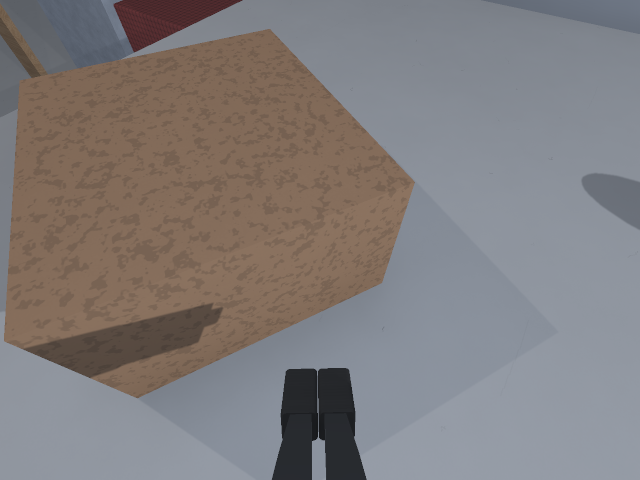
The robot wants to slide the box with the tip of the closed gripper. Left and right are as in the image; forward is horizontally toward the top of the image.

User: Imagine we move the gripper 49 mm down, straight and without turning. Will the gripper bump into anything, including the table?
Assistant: No

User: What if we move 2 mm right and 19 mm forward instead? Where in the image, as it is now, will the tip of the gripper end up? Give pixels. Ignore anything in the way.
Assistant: (323, 320)

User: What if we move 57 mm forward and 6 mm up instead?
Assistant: (318, 219)

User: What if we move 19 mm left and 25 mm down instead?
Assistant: (266, 397)

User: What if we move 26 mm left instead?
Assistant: (231, 381)
